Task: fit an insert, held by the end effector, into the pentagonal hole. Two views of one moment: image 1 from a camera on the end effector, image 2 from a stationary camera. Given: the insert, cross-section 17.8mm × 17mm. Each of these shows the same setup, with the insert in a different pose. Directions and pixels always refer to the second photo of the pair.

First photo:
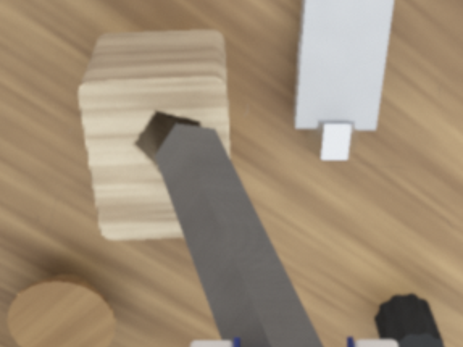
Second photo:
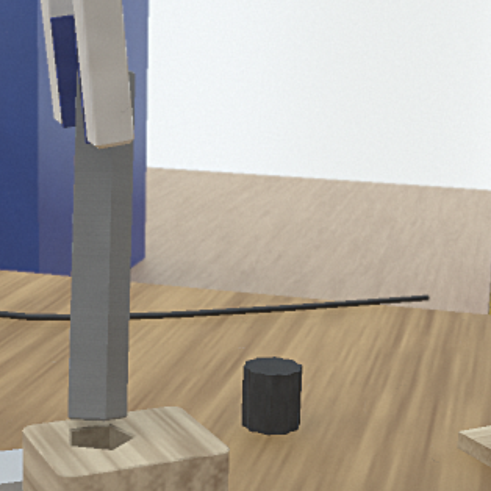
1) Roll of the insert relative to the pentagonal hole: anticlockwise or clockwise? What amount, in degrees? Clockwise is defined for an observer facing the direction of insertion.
0°
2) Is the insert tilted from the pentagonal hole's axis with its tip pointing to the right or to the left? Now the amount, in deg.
left, 1°
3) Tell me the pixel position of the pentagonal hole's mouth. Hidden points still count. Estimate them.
[99, 436]

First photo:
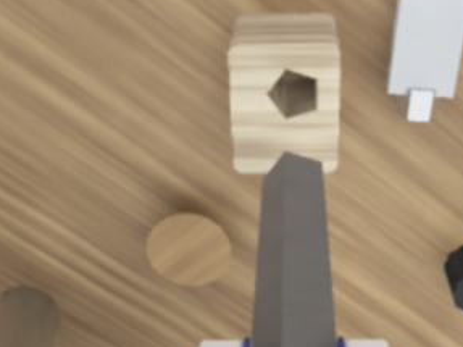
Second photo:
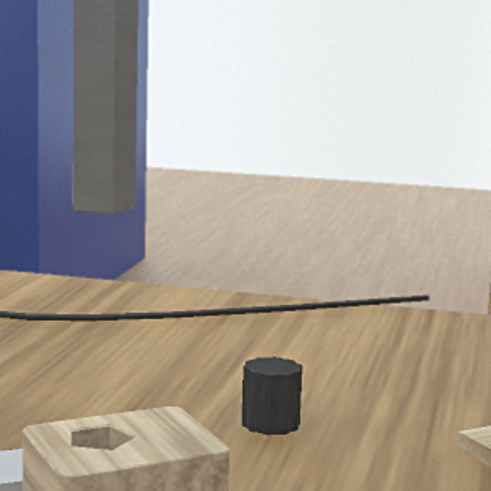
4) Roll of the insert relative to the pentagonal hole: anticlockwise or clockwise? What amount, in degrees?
0°
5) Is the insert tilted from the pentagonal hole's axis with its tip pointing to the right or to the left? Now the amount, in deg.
0°
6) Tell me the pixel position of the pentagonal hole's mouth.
[99, 436]

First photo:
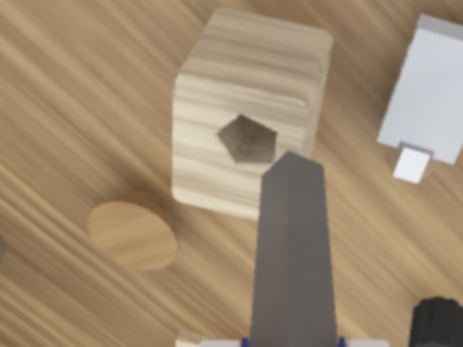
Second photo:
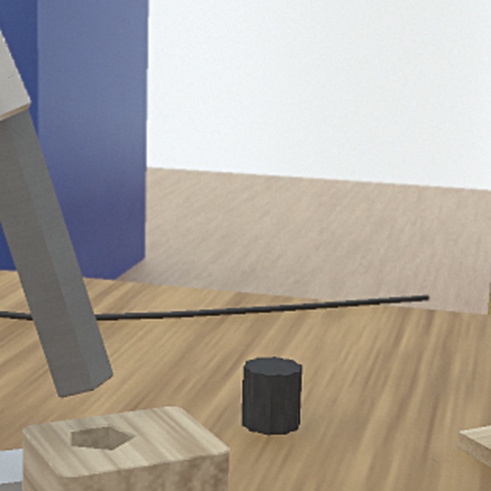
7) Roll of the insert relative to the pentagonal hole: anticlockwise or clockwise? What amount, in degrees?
anticlockwise, 1°
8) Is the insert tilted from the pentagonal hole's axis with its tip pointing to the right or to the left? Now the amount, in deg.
right, 18°
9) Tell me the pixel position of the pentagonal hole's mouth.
[99, 436]

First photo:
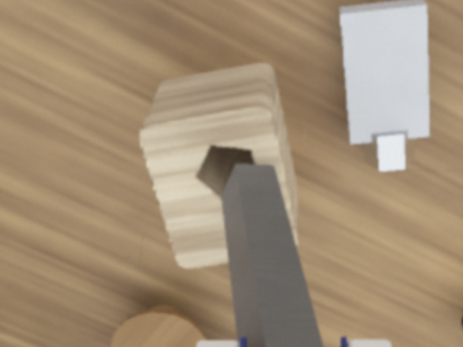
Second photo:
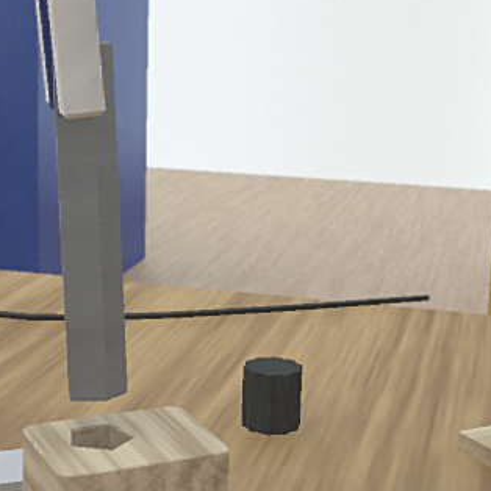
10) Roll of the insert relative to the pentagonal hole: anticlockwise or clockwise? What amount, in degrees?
anticlockwise, 2°
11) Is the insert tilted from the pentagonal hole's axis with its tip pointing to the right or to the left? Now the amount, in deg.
right, 3°
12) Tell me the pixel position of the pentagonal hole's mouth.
[99, 436]

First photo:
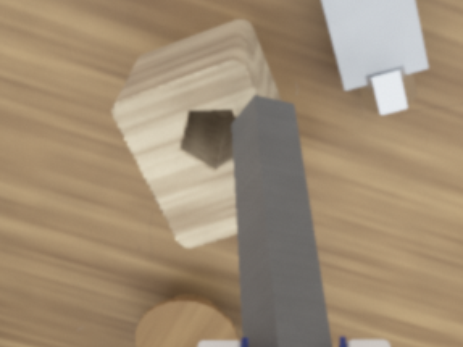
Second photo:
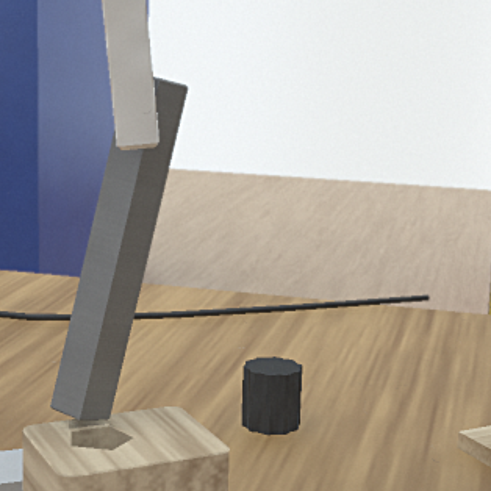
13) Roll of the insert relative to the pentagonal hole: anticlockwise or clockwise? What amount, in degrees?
clockwise, 20°
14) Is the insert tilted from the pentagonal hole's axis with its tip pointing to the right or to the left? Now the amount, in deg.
left, 13°
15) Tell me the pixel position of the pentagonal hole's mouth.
[99, 436]

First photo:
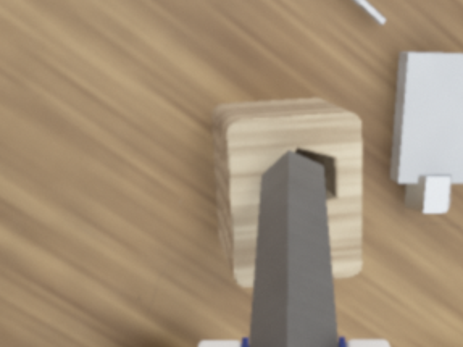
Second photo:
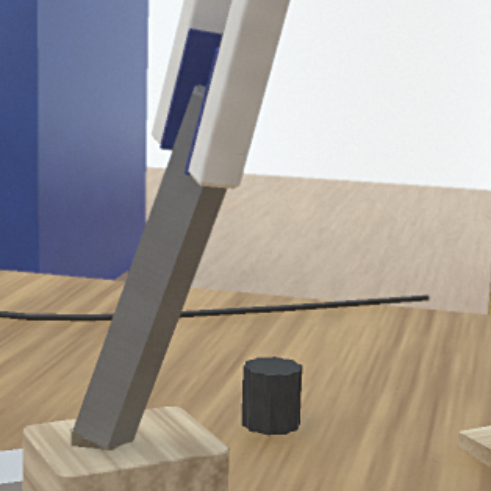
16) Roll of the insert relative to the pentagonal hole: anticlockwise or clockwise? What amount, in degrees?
clockwise, 9°
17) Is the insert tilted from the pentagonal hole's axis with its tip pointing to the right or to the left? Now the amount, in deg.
left, 18°
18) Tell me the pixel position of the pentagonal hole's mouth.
[99, 436]
